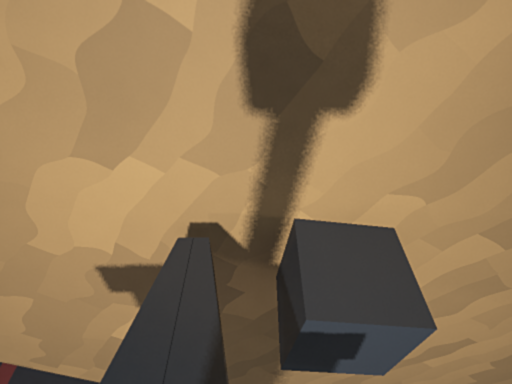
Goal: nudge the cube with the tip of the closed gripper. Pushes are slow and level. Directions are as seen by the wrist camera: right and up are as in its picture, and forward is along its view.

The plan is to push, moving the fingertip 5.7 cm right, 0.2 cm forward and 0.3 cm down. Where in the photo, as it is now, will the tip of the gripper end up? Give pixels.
(328, 255)

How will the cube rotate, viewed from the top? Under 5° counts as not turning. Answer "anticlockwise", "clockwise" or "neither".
clockwise
